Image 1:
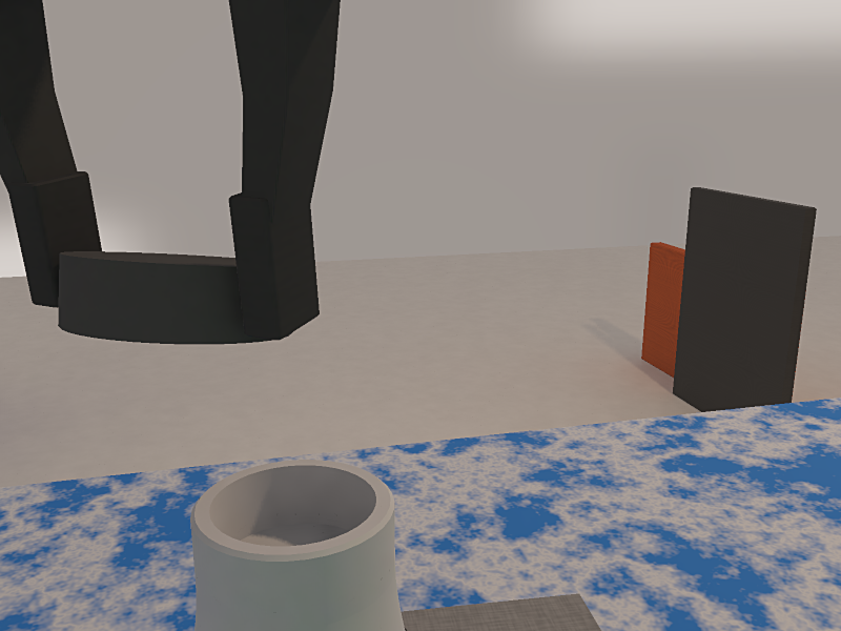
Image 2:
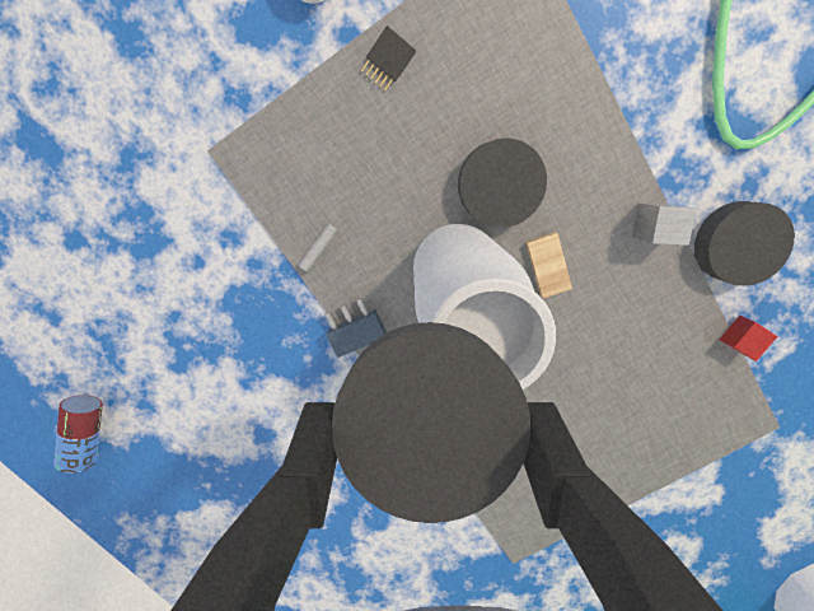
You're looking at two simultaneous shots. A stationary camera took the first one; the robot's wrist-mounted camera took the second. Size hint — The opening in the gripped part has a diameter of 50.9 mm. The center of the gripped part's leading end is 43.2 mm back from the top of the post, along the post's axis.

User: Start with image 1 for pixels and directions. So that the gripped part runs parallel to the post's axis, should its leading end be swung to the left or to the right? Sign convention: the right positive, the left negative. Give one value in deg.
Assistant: 6
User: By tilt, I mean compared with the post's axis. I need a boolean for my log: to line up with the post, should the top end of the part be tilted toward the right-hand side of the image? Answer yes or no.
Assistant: no
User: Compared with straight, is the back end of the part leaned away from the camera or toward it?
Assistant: Away from the camera
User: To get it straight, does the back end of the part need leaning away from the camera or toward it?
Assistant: Toward the camera
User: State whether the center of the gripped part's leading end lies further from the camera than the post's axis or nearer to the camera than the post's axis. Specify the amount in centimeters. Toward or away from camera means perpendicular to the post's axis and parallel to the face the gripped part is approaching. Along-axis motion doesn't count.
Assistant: 1.17 cm further
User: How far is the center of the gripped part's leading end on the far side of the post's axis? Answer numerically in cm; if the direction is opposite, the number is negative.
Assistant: 1.17
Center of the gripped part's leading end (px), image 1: (180, 328)
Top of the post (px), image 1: (294, 501)
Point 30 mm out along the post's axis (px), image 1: (288, 387)
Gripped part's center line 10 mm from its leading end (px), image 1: (181, 286)
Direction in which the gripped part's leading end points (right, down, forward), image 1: [-0.06, 0.99, 0.10]
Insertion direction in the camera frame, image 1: [0.00, 0.97, 0.26]
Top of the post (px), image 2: (492, 341)
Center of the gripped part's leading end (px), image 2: (428, 409)
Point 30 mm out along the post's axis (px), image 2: (508, 374)
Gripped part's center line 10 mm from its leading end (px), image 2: (430, 420)
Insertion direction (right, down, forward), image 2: [0.00, -0.28, 0.96]
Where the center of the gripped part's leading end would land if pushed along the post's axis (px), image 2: (424, 355)
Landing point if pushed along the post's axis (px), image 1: (193, 490)
